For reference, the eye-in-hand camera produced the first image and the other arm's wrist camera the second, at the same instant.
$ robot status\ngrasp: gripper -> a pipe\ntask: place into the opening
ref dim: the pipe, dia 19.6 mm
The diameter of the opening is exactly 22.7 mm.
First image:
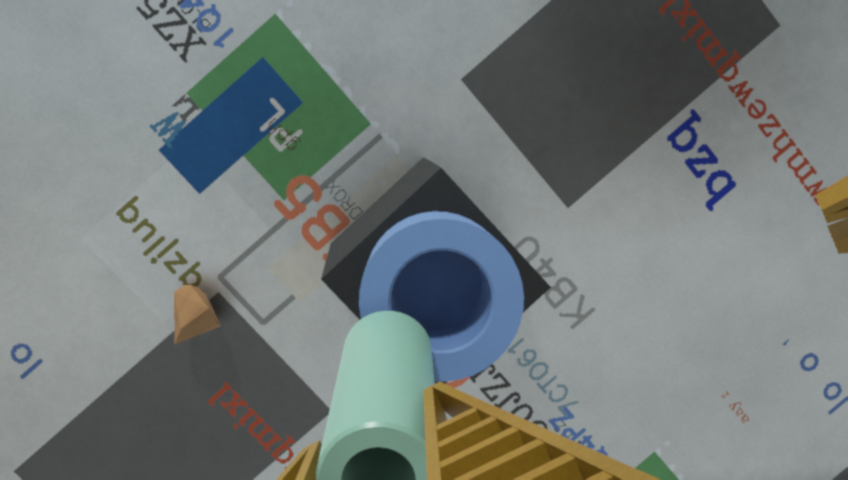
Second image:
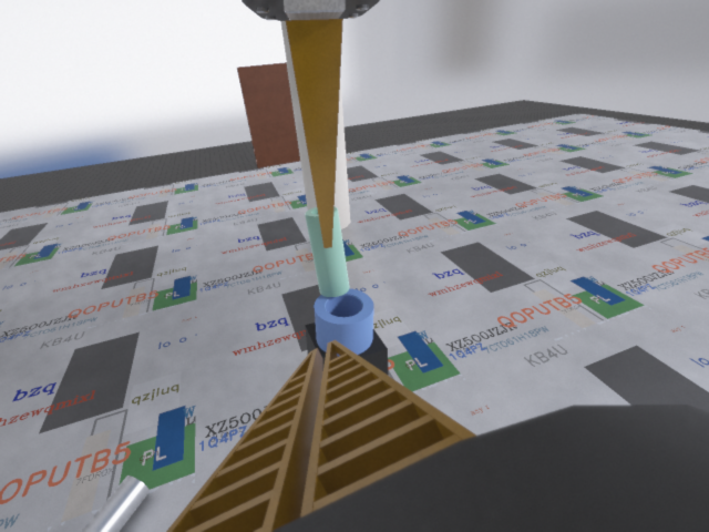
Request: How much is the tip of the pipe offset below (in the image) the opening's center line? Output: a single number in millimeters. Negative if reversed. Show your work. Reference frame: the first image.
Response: Tip at (387, 352), opening at (441, 301)
Gap along the axis ≈ 1.5 mm
Pushed straight in, it lands at (387, 351)
Its miss has a component of 49.8 px toward the bottom of the picture
Scale that way ≈ 4.4 px/mm
Offset = 49.8 / 4.4 = 11.3 mm
=> 11.3

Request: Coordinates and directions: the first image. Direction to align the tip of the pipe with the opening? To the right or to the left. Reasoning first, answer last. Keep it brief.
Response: Tip at (387, 352), opening at (441, 301)
Gap along the axis ≈ 1.5 mm
Pushed straight in, it lands at (387, 351)
Its miss has a component of 53.9 px to the left
Scale that way ≈ 4.47 px/mm
Offset = 53.9 / 4.47 = 12.1 mm
=> right

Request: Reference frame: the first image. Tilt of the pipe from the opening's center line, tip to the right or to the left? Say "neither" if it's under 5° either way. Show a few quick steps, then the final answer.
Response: Tip at (387, 352)
50 mm back along its center line: (379, 469)
If it were straight, that would be at (382, 429)
The difference has a component of 3.0 px to the left
At about 6.3 px/mm, that's 3.0 / 6.3 = 0.5 mm
Its tail end leans asin(0.5 / 50) = 1° that way, so its tip points to the right
=> neither

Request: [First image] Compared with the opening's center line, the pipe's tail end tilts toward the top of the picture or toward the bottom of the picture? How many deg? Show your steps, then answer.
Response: Tip at (387, 352)
50 mm back along its center line: (379, 469)
If it were straight, that would be at (382, 429)
The difference has a component of 40.8 px toward the bottom of the picture
At about 6.09 px/mm, that's 40.8 / 6.09 = 6.7 mm
Its tail end leans asin(6.7 / 50) = 8° that way, so its tip points toward the top of the picture
=> 8° down
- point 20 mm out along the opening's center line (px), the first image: (446, 319)
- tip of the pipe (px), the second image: (334, 289)
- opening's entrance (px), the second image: (344, 304)
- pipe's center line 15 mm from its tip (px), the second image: (331, 268)
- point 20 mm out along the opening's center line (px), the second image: (343, 277)
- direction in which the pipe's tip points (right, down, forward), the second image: [0.13, 0.88, 0.46]
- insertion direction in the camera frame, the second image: [0.01, 0.86, 0.51]
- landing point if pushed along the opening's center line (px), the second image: (334, 290)
